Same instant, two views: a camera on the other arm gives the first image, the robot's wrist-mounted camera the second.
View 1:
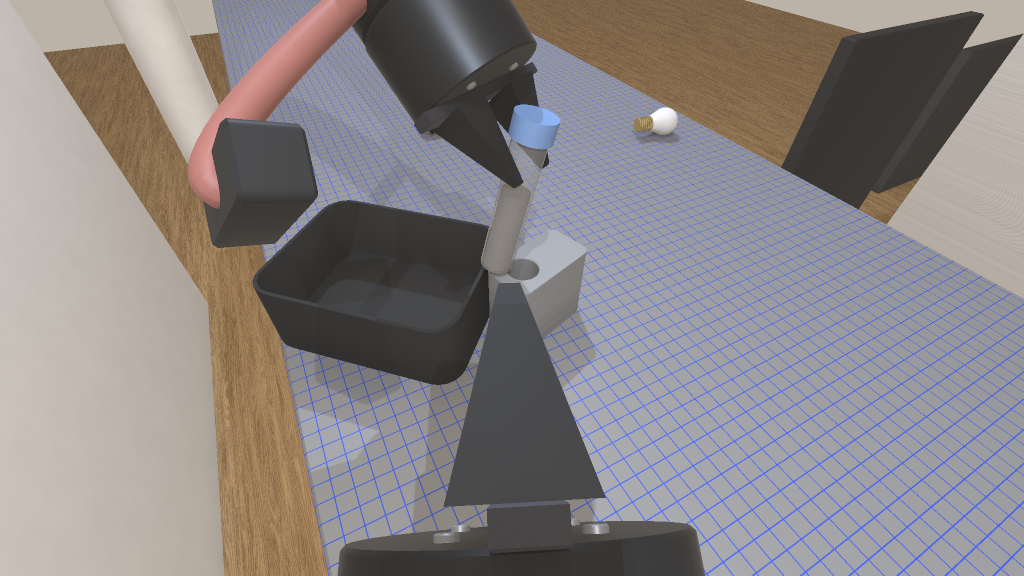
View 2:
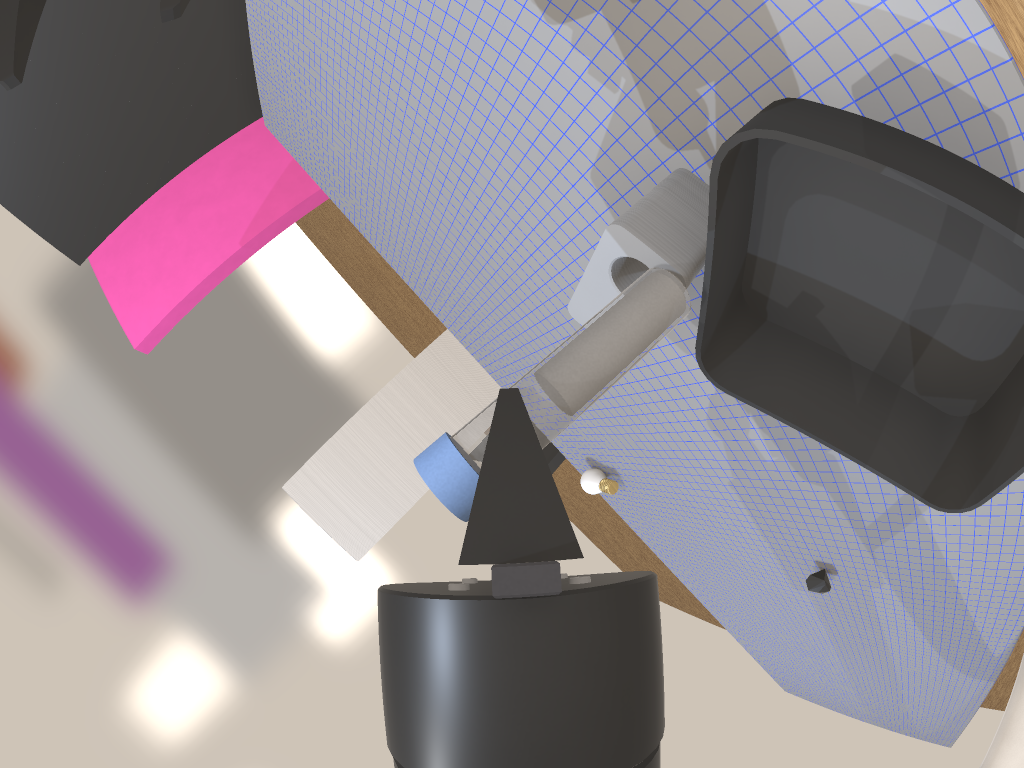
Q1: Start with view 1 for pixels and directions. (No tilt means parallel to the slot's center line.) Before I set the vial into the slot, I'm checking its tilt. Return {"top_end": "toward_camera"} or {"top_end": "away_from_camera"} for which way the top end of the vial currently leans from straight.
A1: {"top_end": "away_from_camera"}
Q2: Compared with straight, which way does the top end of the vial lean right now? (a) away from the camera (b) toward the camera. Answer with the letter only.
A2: a
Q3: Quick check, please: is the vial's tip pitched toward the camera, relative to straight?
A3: Yes
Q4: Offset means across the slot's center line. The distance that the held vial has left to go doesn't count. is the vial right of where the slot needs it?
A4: no
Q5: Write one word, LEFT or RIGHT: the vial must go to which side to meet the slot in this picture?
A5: RIGHT
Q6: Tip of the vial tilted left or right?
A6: Left
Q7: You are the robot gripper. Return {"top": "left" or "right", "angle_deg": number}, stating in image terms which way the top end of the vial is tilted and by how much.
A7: {"top": "right", "angle_deg": 13.0}
